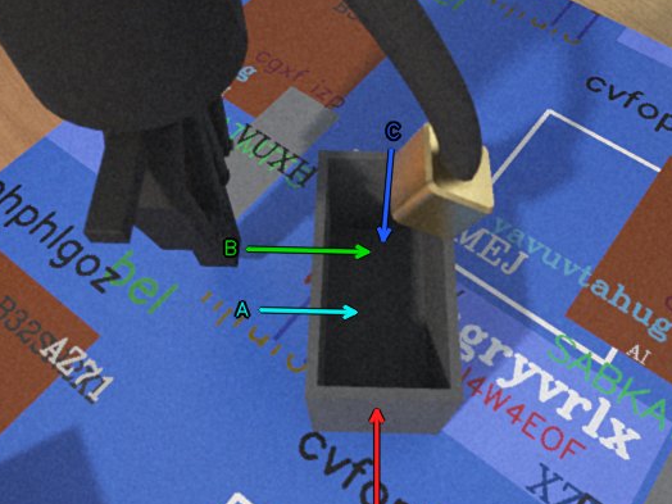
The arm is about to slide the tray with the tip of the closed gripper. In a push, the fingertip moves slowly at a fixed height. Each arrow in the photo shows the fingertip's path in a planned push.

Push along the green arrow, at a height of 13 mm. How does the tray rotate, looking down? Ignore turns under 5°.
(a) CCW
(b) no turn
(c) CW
c
